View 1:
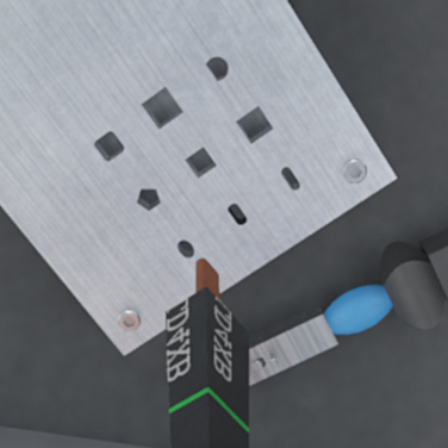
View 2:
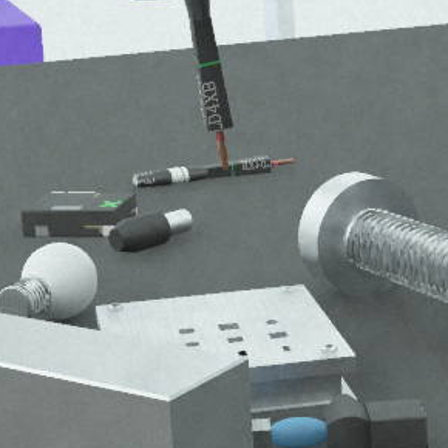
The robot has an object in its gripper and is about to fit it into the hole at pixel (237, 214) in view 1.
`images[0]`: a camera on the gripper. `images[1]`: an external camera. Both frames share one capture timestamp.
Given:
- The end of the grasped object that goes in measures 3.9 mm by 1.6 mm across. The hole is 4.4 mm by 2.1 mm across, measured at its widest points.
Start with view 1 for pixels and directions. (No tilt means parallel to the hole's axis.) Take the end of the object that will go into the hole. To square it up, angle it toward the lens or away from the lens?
Away from the lens

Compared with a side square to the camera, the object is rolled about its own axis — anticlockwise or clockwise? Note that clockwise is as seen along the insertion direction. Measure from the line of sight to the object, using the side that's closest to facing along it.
Anticlockwise

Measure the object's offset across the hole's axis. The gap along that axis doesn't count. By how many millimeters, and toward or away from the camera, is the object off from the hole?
7 mm toward the camera.

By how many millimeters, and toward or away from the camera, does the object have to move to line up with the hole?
7 mm away from the camera.
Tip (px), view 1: (207, 268)
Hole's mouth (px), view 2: (242, 353)
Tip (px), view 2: (225, 166)
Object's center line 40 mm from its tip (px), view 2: (199, 16)
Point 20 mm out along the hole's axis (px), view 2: (238, 278)
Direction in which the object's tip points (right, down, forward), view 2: [0.15, 0.88, 0.45]
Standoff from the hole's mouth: 47 mm
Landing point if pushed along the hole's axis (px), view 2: (236, 343)
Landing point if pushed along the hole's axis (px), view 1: (209, 178)

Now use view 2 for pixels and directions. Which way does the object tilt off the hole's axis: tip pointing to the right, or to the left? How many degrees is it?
Right, 5.4°

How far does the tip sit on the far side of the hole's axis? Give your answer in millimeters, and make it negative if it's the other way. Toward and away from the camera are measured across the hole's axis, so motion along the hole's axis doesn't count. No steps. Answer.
8

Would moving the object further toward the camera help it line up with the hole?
Yes
